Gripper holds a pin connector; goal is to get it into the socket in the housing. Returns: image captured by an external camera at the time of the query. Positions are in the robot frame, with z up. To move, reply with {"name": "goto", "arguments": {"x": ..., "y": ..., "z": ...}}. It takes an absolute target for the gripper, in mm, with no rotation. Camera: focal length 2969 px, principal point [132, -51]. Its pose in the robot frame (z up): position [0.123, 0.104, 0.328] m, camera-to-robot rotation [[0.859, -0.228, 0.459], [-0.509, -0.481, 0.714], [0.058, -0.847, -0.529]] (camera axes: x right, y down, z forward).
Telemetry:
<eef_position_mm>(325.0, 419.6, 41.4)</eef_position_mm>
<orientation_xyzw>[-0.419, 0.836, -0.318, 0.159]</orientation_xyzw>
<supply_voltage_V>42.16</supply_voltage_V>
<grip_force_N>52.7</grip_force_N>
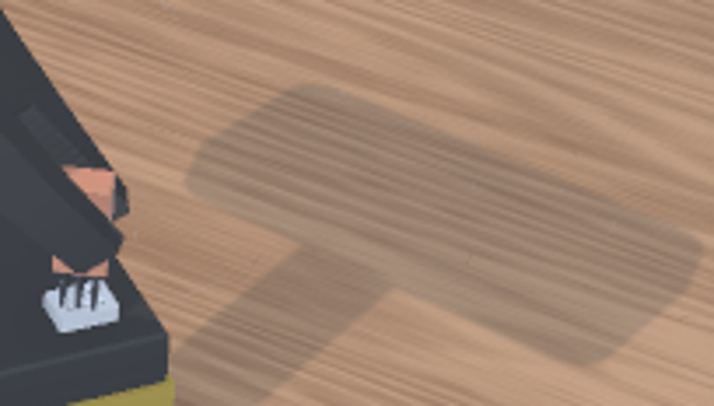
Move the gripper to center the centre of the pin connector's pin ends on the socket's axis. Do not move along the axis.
{"name": "goto", "arguments": {"x": 326.6, "y": 421.3, "z": 41.4}}
